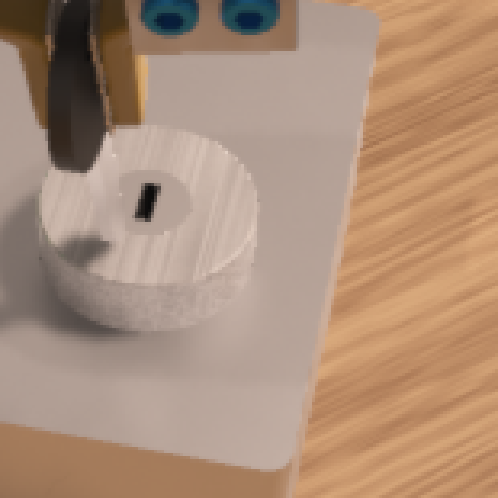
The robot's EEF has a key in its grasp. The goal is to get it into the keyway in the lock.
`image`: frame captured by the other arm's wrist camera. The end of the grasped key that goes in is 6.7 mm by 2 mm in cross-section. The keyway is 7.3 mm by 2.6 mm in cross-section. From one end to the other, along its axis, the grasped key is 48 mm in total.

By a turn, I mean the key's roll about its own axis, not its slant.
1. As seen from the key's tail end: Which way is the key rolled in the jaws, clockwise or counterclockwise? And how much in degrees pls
clockwise, 9°
